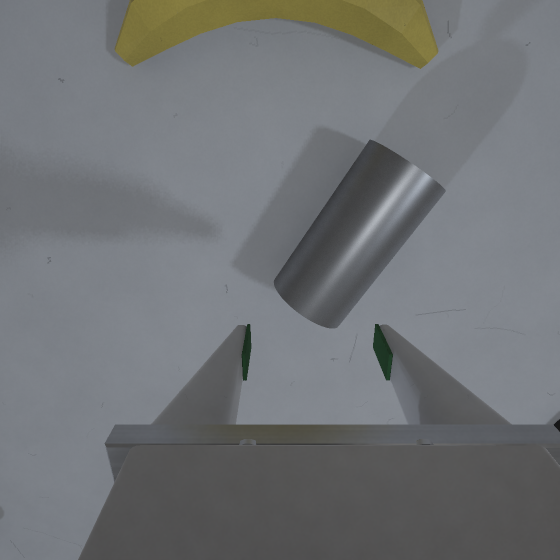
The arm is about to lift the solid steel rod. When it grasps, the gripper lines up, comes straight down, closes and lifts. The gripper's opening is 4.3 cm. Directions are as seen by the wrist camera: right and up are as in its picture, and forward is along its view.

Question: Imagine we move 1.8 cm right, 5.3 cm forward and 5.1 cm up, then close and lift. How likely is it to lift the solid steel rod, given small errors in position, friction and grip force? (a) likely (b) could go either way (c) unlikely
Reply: c

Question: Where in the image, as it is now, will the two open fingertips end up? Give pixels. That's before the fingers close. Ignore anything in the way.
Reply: (296, 215) and (384, 215)

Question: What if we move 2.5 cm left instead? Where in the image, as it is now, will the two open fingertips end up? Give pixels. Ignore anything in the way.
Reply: (180, 335) and (303, 335)

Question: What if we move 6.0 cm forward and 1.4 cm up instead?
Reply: (260, 291) and (344, 291)

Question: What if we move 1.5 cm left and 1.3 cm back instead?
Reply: (201, 342) and (337, 341)
